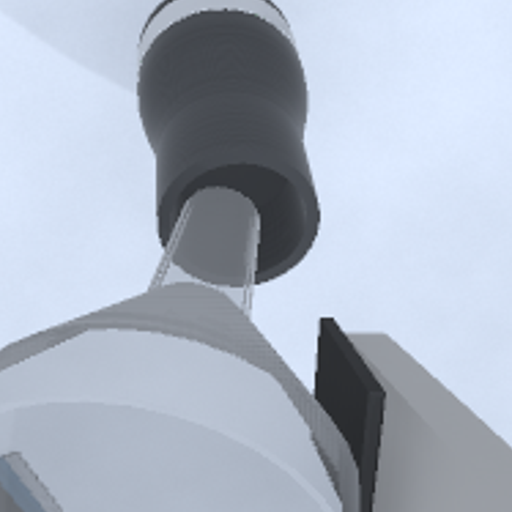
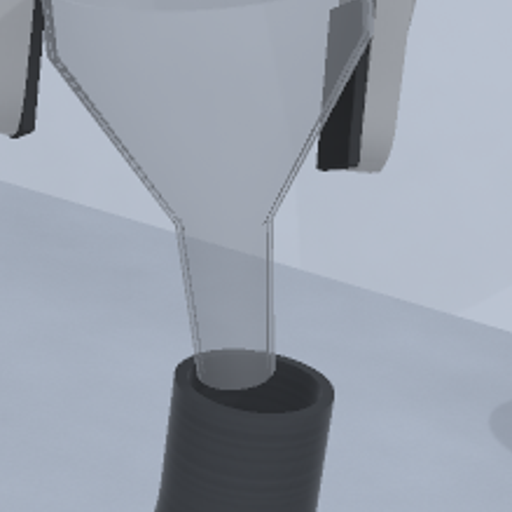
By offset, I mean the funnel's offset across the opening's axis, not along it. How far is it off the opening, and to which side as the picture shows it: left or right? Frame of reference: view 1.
3 mm to the left
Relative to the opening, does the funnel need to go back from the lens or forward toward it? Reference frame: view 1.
Back from the lens, 2 mm.
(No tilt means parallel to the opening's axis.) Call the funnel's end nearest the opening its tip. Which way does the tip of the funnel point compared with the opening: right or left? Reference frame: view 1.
Right
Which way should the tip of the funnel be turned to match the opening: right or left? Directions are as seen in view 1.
Left
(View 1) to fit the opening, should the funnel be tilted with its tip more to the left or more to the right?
left
